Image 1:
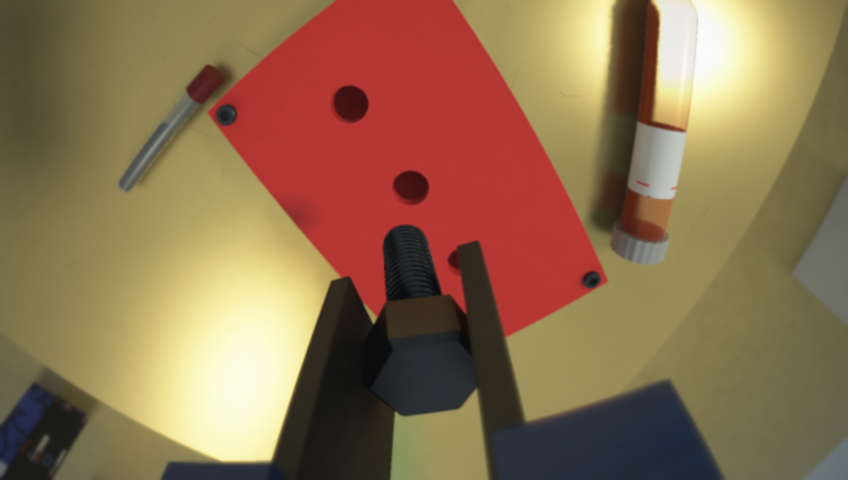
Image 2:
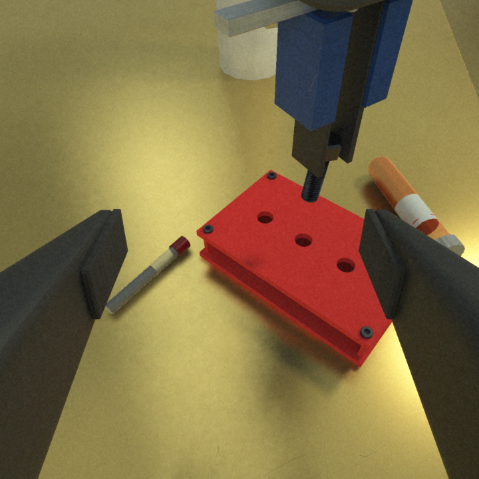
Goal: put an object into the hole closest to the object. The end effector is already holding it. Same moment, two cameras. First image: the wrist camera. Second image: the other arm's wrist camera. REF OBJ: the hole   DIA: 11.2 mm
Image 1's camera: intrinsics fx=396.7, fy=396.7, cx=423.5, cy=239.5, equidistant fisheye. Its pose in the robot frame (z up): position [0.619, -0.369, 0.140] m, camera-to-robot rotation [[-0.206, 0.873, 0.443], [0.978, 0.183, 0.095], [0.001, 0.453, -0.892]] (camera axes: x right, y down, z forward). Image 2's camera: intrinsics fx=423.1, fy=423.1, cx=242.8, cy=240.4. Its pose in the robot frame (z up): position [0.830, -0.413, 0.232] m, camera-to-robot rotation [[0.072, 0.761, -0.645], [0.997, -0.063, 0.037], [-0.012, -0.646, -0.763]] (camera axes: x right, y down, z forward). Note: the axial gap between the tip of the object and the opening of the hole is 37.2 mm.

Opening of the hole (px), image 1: (410, 188)
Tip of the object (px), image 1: (405, 243)
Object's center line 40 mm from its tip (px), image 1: (428, 381)
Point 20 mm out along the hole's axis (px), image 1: (408, 214)
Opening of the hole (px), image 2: (303, 239)
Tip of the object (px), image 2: (309, 197)
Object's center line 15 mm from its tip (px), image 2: (315, 176)
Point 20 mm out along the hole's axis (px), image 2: (306, 218)
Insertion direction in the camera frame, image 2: [0.01, 0.65, 0.76]
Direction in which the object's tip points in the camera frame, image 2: [-0.10, 0.67, 0.74]
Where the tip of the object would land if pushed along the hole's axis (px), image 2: (303, 239)
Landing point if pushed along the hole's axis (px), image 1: (410, 187)
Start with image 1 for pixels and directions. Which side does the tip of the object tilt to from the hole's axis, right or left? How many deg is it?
Left, 7°
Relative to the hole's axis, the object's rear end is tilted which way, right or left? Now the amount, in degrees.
Right, 7°
